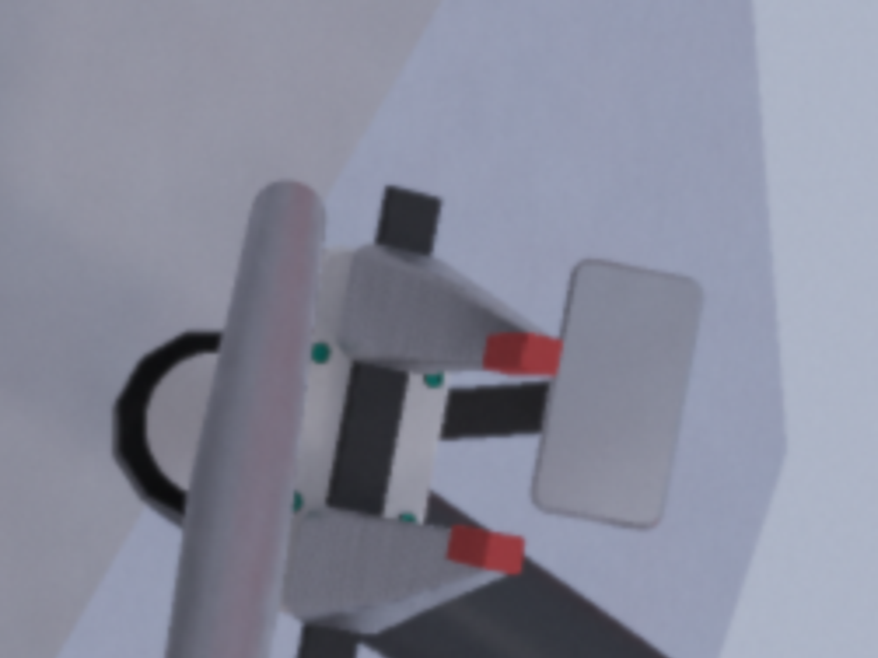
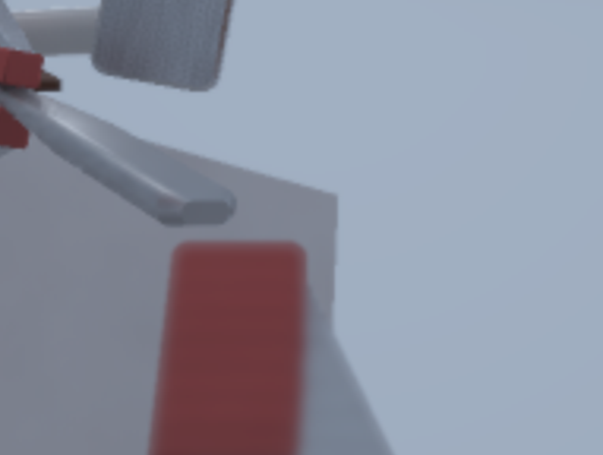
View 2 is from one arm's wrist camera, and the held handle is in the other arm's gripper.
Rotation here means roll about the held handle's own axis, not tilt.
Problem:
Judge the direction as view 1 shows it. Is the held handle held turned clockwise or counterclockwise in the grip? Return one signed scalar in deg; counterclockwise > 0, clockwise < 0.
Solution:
-9.7
